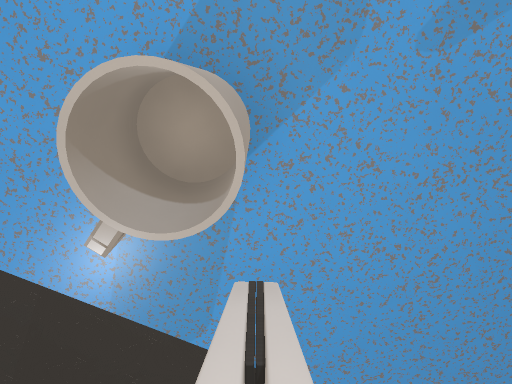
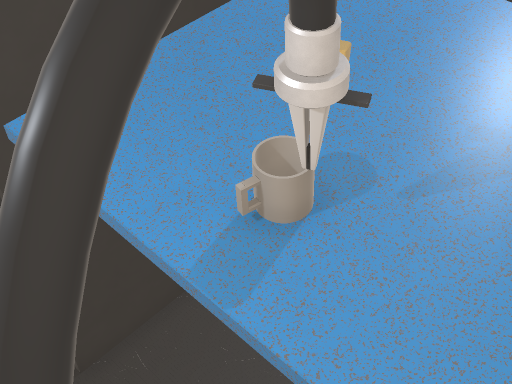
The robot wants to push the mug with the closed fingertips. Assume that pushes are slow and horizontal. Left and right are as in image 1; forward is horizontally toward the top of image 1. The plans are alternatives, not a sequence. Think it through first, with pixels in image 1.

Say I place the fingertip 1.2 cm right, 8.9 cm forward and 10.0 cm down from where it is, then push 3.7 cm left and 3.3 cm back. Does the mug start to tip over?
Center of mass: (173, 147)
Path: (278, 44) to (216, 105)
The push is 0.8 cm up, and the edge of the base is 3.1 cm past the center of mass.
Tipping takes table friction over about 3.9, and most tables have less.
Answer: No

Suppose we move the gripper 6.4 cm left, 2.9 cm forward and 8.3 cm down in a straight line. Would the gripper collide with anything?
Path of the gripper's tip: (256, 289) to (147, 155)
Height above the table: 10.7 cm to 2.5 cm
After 4.0 cm, a finger hits the mug at (200, 221).
Answer: Yes.
